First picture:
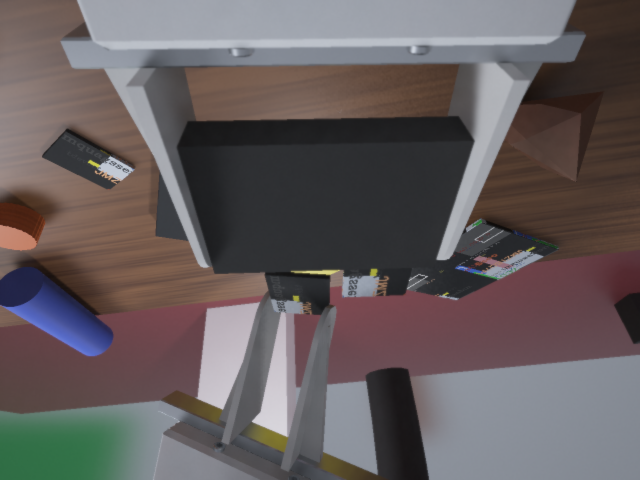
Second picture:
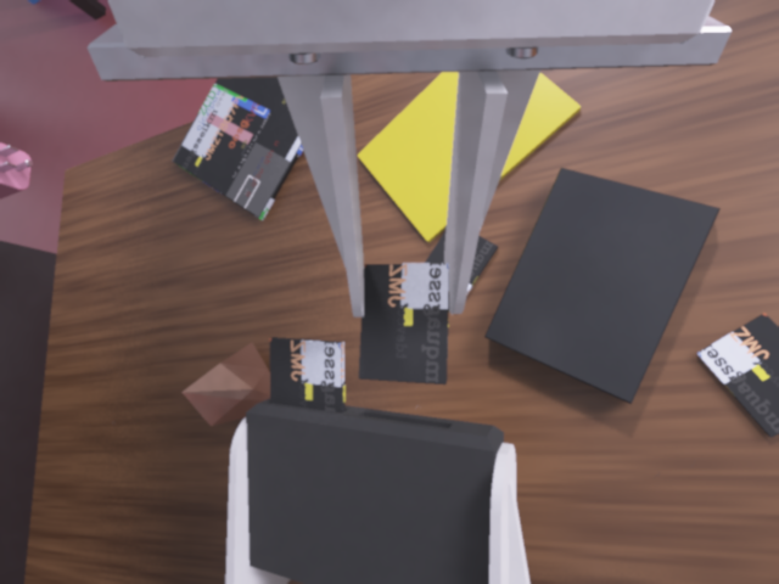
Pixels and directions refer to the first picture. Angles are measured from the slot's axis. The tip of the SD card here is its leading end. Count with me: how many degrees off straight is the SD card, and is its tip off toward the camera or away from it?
9.8 degrees, toward the camera.
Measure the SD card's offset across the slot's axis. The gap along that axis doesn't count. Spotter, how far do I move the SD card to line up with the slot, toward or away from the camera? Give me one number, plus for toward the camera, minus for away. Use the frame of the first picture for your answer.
+3 mm
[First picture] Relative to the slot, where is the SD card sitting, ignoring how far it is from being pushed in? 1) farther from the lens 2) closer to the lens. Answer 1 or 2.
1
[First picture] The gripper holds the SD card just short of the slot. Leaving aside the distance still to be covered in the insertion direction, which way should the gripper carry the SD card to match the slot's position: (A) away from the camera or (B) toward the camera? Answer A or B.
B
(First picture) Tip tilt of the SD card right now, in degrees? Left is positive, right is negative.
+2.0°
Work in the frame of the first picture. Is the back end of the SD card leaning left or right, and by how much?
Right, 2.0°
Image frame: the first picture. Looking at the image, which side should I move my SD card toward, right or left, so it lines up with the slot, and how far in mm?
Left, 2 mm
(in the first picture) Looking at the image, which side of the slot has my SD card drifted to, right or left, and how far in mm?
Right, 2 mm
